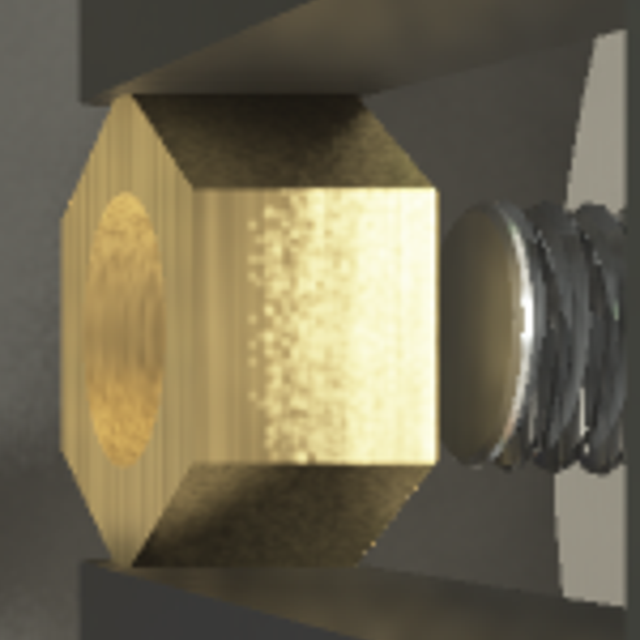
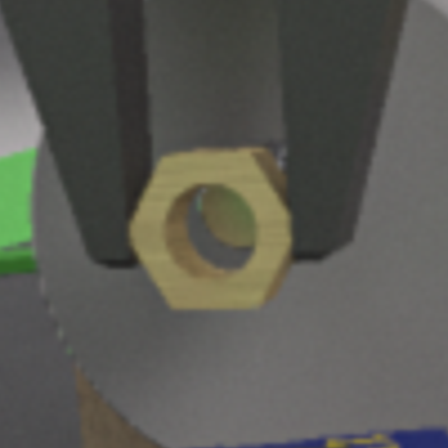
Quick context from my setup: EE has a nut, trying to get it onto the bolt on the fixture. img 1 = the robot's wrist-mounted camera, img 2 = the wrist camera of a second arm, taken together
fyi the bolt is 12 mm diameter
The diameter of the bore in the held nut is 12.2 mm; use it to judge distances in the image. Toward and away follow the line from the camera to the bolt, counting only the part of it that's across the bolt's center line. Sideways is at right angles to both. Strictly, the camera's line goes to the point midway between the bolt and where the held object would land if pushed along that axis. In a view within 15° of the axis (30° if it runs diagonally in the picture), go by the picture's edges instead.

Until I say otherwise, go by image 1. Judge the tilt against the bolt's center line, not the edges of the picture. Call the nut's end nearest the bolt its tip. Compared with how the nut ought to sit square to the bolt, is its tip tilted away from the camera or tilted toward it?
Away from the camera
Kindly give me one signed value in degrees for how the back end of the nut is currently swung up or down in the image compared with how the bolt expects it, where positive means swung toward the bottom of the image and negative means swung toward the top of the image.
+2°
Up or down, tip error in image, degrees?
Up 2°
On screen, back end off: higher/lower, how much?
Lower, 2°
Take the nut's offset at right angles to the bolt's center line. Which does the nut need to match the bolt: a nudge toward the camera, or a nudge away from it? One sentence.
It needs a nudge toward the camera.
